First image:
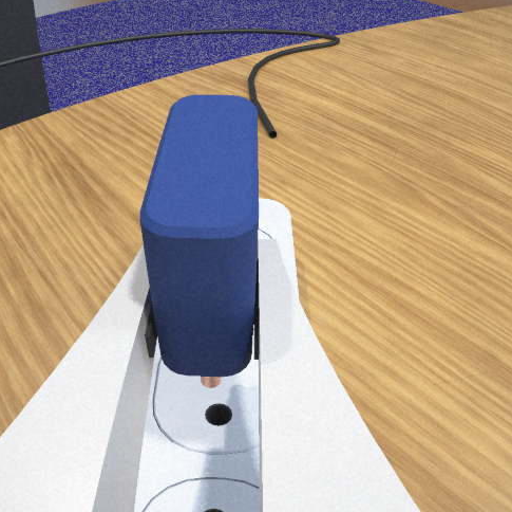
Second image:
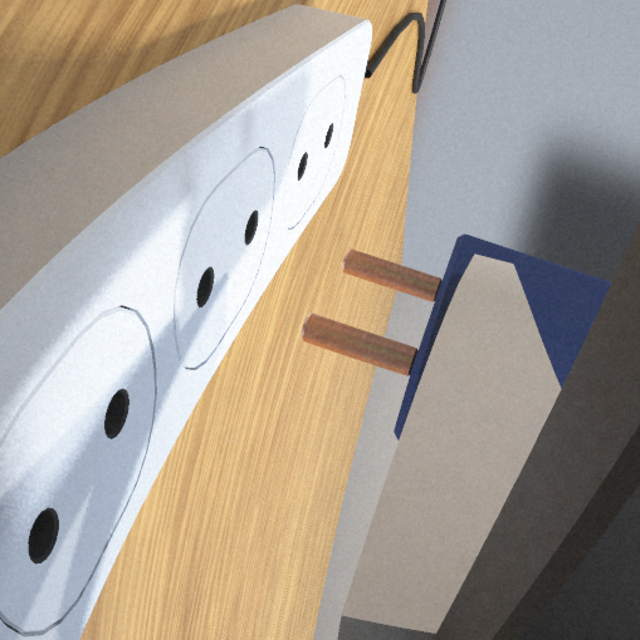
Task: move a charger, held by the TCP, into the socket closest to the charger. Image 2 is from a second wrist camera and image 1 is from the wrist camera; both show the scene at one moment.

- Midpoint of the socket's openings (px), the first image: (220, 382)
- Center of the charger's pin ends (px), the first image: (213, 344)
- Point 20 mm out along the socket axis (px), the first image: (216, 329)
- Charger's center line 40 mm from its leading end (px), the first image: (208, 197)
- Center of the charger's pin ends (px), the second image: (326, 290)
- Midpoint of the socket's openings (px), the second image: (229, 255)
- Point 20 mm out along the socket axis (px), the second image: (341, 287)
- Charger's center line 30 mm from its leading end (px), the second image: (506, 349)
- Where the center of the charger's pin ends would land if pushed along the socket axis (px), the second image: (223, 260)
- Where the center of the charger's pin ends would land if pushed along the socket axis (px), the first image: (217, 392)
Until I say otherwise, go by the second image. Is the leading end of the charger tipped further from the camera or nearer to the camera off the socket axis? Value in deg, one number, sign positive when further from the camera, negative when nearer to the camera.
1.5
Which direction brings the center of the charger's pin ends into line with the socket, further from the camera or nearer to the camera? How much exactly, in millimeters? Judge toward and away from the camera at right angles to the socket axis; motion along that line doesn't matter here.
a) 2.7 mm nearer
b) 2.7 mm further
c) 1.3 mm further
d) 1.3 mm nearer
b
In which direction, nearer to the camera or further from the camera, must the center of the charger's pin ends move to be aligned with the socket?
Further
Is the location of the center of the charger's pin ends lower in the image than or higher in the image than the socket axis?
Lower
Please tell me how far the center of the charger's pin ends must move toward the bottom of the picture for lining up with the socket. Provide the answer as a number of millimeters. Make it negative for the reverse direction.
-1.2
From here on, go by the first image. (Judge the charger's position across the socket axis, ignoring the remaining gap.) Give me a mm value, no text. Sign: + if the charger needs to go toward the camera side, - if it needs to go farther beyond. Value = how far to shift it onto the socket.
-2.8
